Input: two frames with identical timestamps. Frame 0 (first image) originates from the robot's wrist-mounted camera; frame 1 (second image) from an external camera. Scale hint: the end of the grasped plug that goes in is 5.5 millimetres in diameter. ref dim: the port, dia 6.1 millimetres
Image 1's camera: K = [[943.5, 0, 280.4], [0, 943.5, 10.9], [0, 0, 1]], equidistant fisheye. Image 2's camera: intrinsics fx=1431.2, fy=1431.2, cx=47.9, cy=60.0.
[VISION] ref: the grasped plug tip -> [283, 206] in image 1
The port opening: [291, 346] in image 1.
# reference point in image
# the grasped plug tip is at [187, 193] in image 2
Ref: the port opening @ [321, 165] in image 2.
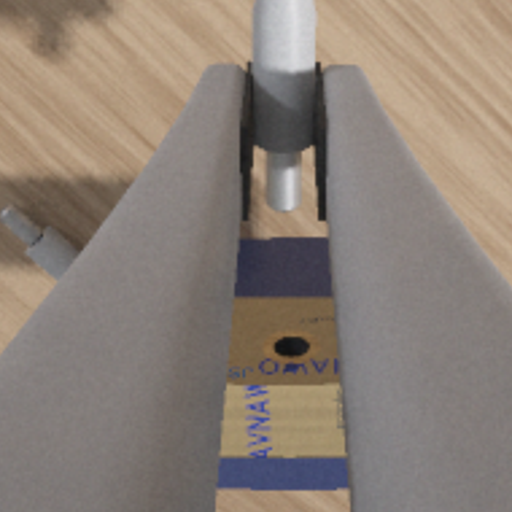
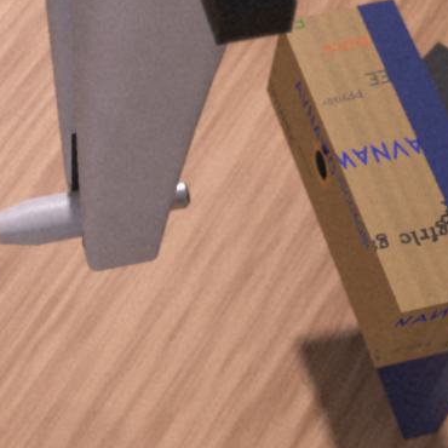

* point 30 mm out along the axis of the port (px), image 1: [287, 189]
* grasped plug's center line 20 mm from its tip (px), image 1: [283, 83]
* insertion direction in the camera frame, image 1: [0.03, 0.96, 0.29]
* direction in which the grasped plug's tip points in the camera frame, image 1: [0.00, 0.96, 0.29]
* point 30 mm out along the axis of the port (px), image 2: [175, 196]
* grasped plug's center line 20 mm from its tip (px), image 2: [87, 212]
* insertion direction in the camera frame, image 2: [0.97, -0.19, 0.13]
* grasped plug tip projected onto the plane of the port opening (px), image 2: [323, 164]
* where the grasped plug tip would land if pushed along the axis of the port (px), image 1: [288, 351]

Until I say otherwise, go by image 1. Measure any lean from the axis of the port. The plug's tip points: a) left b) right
a

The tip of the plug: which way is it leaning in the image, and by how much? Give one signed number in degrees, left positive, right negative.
2°

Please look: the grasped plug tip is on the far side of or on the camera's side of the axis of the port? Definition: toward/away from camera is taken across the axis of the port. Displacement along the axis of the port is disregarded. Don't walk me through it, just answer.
camera's side

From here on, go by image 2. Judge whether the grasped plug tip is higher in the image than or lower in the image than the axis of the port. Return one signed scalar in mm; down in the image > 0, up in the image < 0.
0.0

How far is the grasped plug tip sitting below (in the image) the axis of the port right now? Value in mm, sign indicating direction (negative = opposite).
0.0

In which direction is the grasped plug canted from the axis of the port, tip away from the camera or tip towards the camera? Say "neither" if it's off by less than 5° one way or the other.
neither
